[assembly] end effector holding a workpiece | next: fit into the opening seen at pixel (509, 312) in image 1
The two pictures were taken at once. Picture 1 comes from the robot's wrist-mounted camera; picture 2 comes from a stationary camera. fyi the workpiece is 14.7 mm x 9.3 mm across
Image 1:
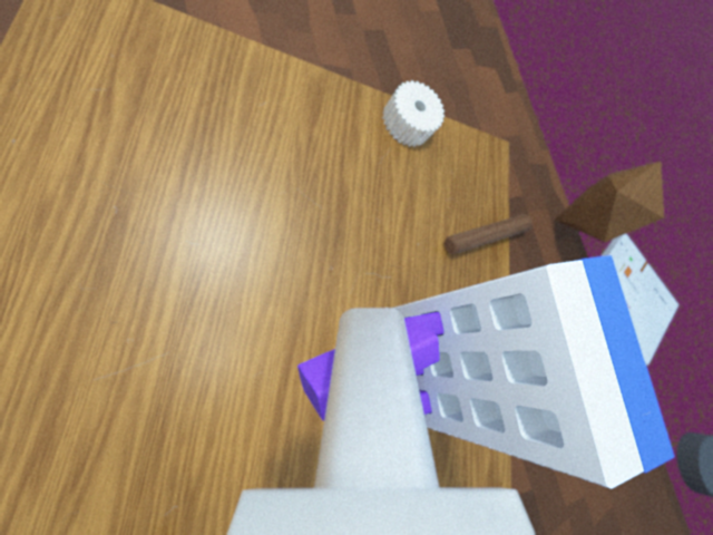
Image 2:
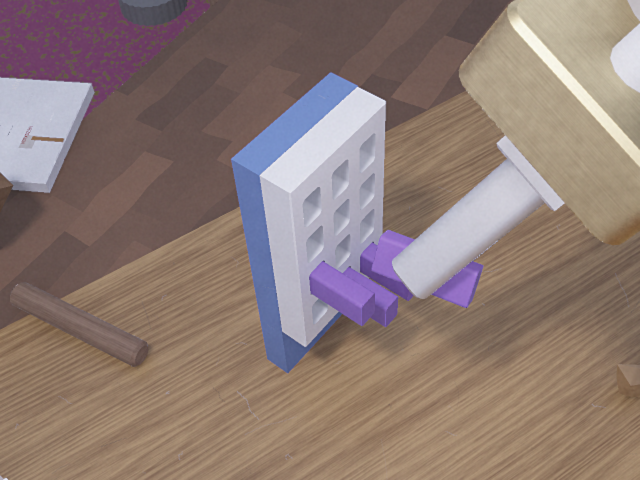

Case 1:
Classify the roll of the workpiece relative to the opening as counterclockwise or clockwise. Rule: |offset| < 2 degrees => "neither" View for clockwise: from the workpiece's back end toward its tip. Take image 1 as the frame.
clockwise
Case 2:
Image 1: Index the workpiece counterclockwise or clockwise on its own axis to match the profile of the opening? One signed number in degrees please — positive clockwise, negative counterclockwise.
-31
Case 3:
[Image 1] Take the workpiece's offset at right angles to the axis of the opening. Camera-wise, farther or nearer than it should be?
Farther
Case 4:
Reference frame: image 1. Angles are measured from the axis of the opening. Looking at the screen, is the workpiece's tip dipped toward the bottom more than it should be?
No
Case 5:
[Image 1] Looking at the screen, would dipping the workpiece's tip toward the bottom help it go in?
Yes
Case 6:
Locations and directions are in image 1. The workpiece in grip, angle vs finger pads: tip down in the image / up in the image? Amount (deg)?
7 degrees up
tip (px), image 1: (423, 338)
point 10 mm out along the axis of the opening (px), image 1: (484, 317)
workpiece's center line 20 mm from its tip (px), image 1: (365, 365)
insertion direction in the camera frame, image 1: [0.91, -0.10, 0.40]
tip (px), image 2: (379, 250)
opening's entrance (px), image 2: (312, 207)
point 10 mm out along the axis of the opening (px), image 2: (333, 219)
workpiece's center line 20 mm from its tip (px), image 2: (430, 270)
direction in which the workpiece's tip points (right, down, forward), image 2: [-0.89, -0.34, 0.30]
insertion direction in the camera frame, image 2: [-0.78, -0.47, 0.41]
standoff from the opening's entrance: 28.8 mm
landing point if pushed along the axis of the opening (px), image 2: (317, 213)
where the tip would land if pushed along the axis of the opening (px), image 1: (497, 322)
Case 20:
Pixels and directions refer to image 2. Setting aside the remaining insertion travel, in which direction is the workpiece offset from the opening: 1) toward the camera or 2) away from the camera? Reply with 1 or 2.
2
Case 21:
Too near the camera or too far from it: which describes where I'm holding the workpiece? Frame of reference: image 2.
Too far from it.
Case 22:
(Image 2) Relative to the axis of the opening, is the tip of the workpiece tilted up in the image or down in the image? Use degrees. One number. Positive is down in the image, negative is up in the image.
9
